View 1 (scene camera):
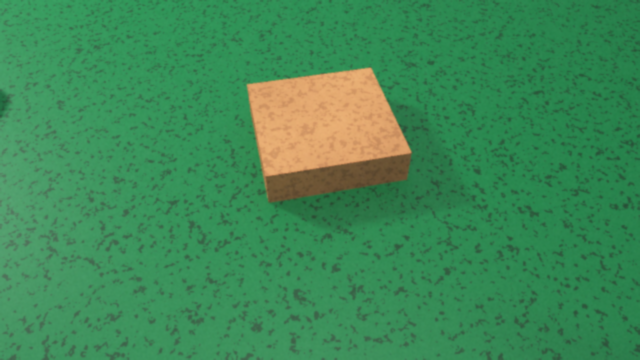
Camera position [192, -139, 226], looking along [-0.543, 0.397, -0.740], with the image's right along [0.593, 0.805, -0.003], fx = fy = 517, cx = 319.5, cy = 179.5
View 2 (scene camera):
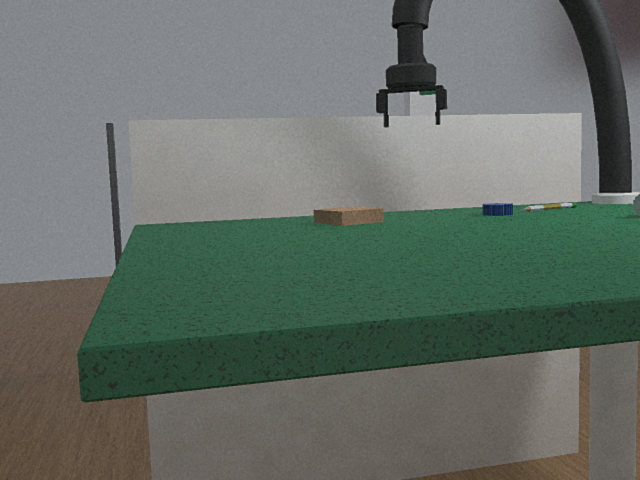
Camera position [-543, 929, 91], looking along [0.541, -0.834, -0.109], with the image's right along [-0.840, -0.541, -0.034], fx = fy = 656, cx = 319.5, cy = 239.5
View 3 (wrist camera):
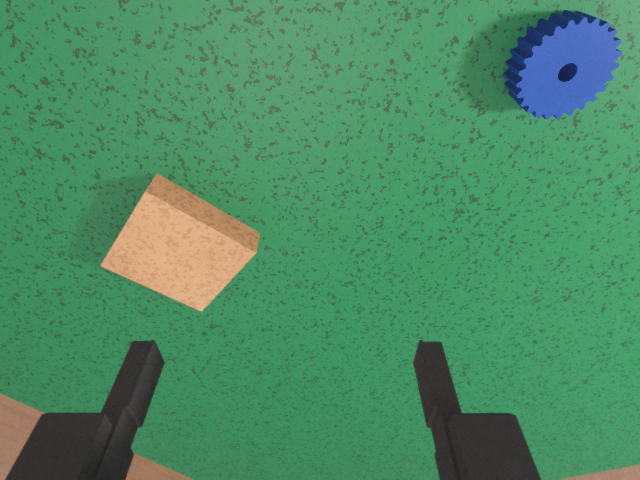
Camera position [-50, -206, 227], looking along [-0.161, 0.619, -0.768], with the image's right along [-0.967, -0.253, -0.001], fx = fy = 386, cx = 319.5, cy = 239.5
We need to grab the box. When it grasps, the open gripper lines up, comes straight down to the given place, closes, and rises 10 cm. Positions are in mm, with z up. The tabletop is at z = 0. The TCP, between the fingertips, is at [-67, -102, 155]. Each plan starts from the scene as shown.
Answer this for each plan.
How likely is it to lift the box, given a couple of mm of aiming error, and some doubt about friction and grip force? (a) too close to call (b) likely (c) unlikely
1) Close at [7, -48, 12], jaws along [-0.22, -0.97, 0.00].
c
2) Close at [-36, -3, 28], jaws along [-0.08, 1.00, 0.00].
c
